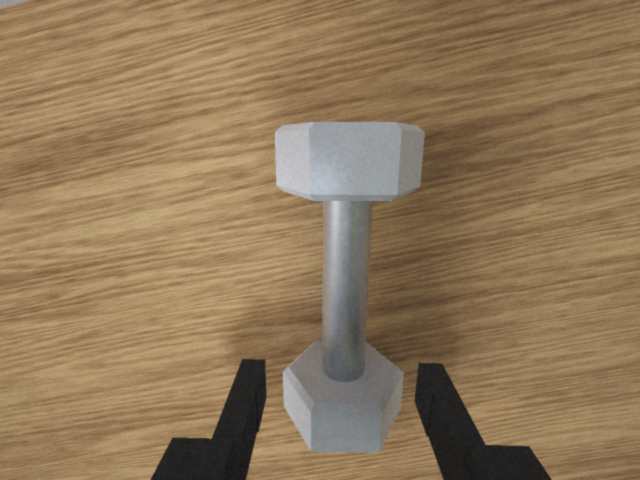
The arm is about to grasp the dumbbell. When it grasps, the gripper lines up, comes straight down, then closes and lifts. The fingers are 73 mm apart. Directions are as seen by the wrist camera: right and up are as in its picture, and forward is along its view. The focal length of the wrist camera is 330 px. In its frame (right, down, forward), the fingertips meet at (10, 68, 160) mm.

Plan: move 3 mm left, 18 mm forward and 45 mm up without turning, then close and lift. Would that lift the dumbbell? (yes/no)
yes
